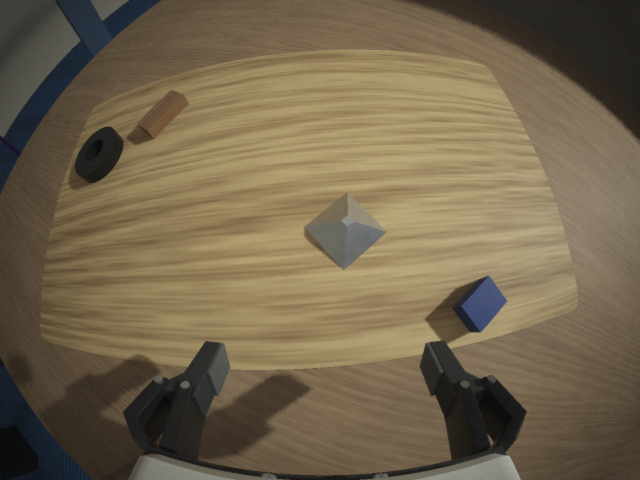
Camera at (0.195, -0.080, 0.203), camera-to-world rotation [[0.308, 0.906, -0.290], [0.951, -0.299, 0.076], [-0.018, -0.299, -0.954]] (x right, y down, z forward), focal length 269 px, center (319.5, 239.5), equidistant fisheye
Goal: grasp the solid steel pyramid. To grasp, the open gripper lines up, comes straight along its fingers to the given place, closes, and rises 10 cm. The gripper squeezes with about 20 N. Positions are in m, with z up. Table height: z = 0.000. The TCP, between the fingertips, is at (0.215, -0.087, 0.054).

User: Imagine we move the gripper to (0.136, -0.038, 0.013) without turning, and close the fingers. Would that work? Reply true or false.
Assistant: false
